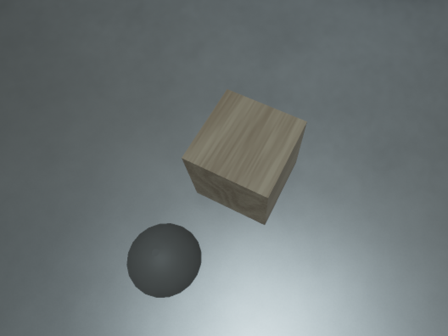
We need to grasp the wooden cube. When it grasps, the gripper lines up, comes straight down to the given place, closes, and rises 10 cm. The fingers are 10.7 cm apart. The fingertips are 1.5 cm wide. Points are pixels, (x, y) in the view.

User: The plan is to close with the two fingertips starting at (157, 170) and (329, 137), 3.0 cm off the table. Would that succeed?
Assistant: Yes.
